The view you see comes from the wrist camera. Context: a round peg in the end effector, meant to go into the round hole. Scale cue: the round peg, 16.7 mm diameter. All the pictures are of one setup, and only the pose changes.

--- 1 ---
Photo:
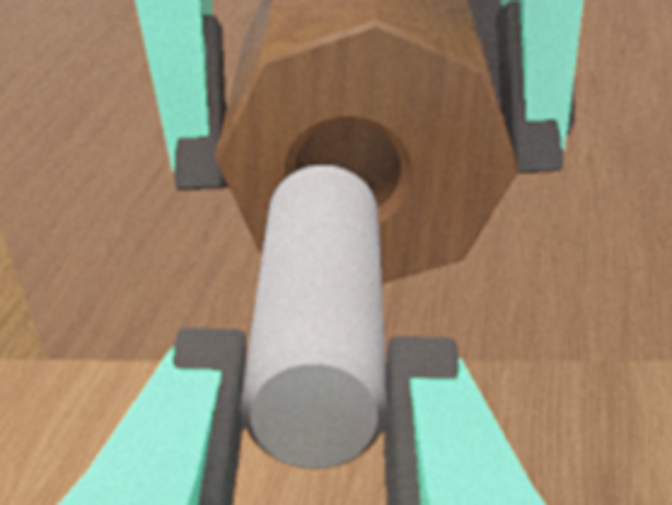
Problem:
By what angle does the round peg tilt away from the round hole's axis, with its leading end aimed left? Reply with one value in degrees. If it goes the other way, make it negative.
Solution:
0
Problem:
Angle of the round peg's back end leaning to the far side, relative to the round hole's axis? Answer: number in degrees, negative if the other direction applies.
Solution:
-4
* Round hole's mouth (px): (348, 174)
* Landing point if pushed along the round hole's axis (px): (324, 190)
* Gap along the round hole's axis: 7.1 mm

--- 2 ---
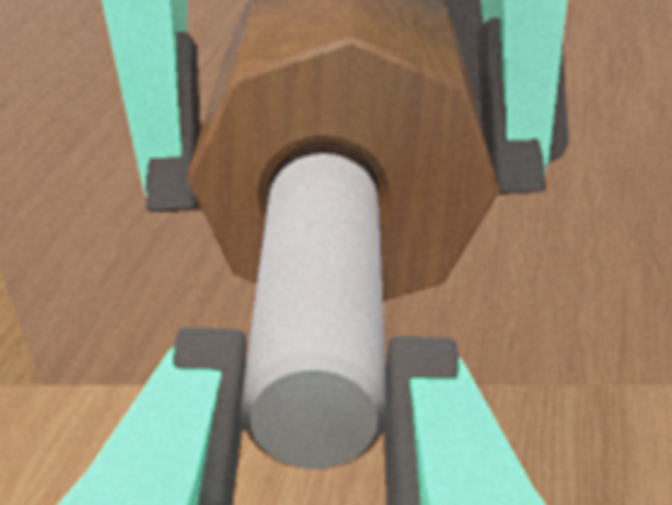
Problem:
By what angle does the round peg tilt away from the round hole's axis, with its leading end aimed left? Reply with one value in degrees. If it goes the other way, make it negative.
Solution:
0
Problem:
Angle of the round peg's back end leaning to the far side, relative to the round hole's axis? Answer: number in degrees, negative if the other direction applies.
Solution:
0
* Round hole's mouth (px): (324, 195)
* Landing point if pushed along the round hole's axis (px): (324, 195)
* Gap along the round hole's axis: 1.3 mm

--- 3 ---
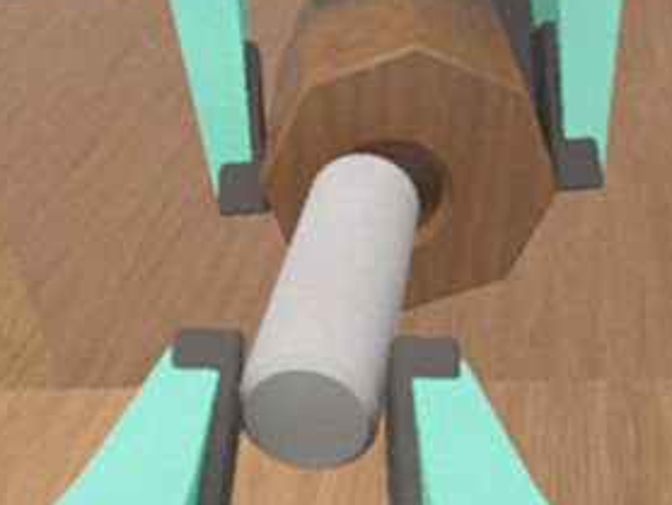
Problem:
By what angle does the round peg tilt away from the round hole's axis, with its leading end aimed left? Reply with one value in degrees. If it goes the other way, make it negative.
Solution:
-8
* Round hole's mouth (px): (390, 196)
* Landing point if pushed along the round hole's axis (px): (364, 178)
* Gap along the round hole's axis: 7.5 mm

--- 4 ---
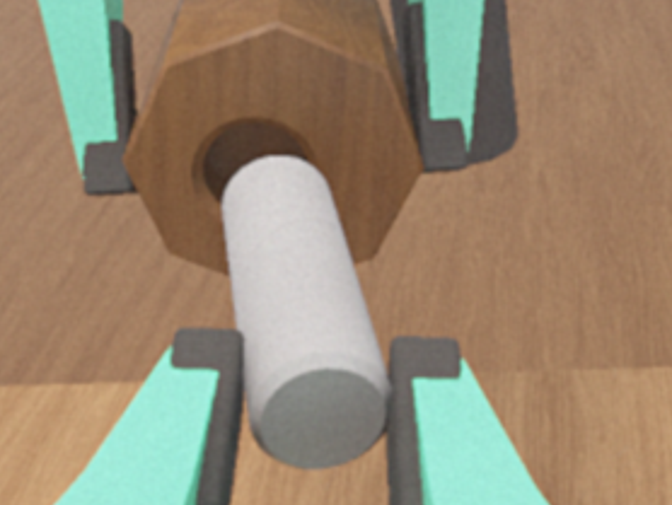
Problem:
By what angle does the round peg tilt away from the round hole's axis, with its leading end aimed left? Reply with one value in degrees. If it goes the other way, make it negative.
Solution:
7
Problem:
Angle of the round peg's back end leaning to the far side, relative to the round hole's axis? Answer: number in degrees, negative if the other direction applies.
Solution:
-1
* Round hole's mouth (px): (255, 175)
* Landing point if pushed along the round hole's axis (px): (277, 174)
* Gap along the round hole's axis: 9.6 mm

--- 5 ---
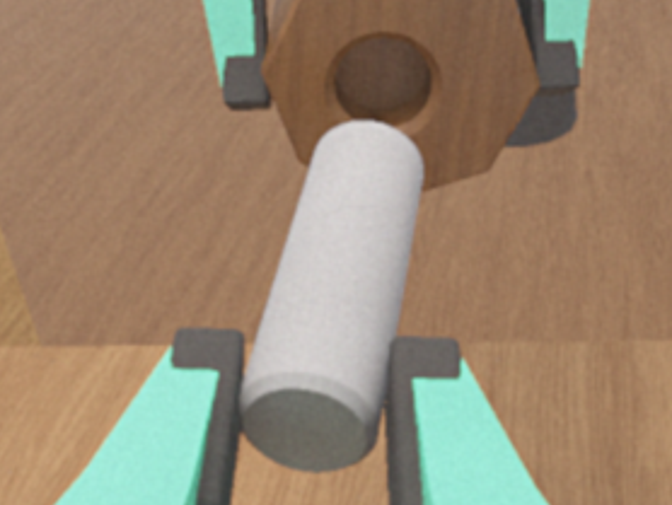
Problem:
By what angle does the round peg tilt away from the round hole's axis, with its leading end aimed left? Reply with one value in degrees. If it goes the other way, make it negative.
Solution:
-9
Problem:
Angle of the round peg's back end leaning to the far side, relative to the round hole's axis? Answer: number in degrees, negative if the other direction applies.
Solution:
9
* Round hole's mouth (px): (383, 88)
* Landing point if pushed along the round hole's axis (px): (366, 90)
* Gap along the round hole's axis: 29.0 mm

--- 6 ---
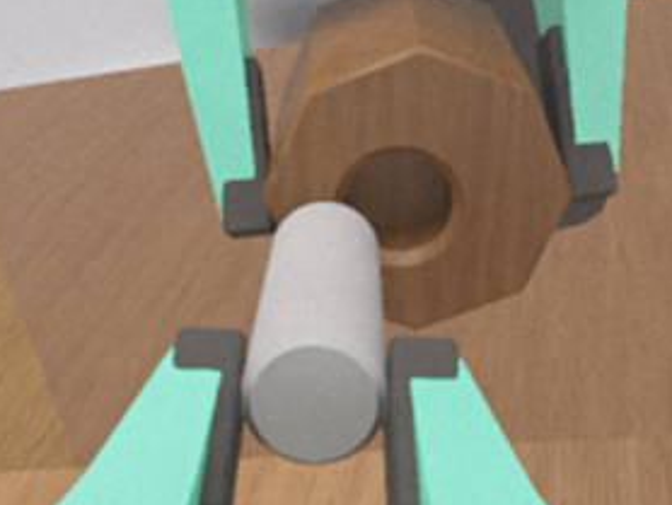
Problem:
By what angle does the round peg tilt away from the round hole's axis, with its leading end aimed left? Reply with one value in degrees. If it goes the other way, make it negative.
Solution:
0
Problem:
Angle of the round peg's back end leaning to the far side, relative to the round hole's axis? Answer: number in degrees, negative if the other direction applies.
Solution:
-7
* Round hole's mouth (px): (399, 207)
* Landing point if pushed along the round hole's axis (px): (325, 245)
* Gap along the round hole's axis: 1.9 mm

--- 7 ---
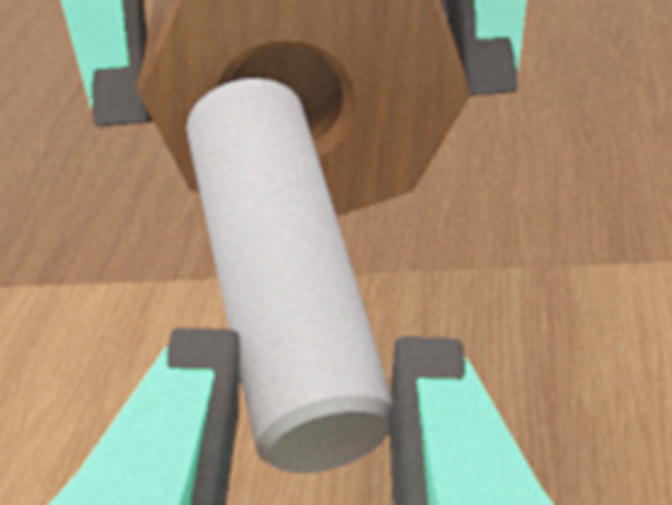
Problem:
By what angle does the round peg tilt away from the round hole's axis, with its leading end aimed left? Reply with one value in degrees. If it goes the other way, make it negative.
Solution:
11
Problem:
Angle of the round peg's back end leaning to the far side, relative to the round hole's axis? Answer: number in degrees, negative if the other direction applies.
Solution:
16
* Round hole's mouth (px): (285, 104)
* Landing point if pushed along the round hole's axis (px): (244, 107)
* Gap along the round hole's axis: 2.5 mm

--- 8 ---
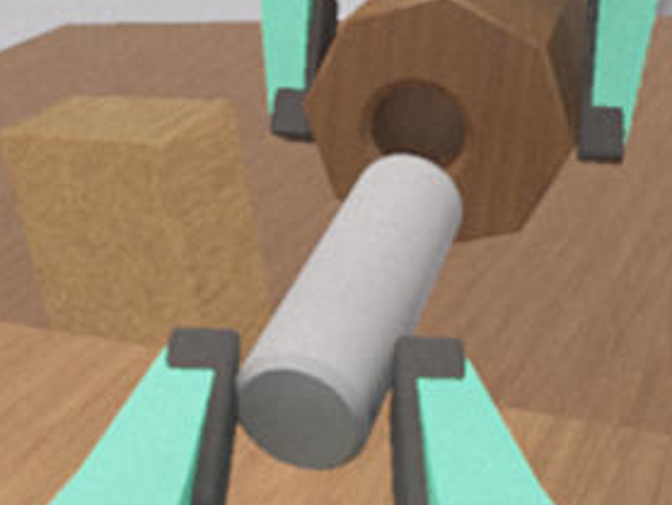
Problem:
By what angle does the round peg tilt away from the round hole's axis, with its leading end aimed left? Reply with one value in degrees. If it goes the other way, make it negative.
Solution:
0
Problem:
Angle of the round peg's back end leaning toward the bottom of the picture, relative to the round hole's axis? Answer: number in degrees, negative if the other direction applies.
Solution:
4
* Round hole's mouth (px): (415, 134)
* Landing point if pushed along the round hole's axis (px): (446, 139)
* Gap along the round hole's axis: 26.8 mm
